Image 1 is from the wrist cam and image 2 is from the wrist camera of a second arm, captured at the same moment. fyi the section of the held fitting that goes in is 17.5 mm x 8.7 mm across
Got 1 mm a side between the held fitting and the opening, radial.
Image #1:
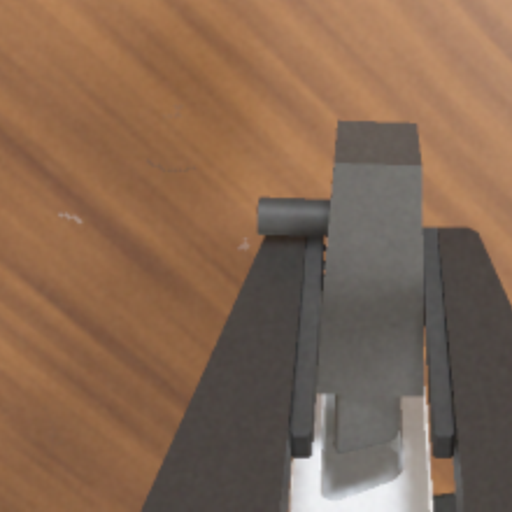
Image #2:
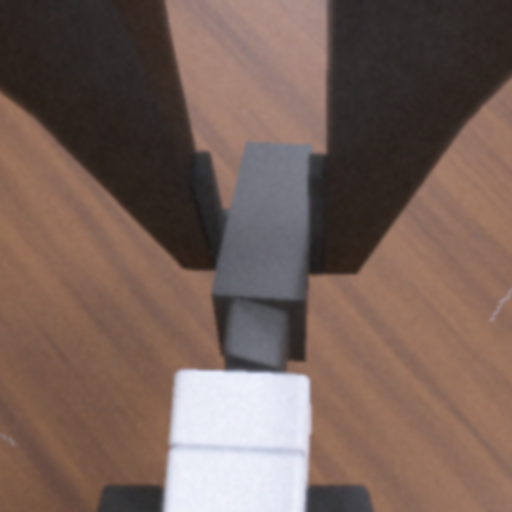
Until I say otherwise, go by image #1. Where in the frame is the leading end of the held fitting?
(366, 413)
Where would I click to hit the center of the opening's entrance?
(361, 437)
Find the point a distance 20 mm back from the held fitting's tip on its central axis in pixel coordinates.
(372, 280)
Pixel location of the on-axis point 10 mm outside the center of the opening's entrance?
(361, 381)
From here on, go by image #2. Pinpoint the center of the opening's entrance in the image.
(247, 399)
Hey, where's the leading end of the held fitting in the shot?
(254, 383)
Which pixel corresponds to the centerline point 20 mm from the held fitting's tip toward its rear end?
(267, 271)
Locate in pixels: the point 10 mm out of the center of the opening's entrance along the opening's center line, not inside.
(251, 336)
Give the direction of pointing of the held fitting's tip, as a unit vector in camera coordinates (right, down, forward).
[-0.12, 0.91, -0.39]
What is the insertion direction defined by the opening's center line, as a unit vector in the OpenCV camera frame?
[-0.07, 0.97, -0.22]
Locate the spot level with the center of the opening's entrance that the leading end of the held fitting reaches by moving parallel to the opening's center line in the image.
(253, 402)
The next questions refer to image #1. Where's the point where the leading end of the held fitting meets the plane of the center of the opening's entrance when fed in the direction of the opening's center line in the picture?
(366, 429)
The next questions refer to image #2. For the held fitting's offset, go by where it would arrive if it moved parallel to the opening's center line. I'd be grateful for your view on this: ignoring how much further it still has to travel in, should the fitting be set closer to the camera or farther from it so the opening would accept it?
closer
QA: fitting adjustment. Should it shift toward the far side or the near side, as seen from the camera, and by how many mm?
Near side, 1.2 mm
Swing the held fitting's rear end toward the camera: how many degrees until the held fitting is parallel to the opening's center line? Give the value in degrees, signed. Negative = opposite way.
10.4
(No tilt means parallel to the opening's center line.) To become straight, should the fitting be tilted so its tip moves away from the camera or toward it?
It should be tilted so its tip moves away from the camera.
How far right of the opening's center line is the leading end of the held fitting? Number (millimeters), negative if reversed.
0.8
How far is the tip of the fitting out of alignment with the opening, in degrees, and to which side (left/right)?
3.0 degrees, left
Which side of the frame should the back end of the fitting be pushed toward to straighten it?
Left
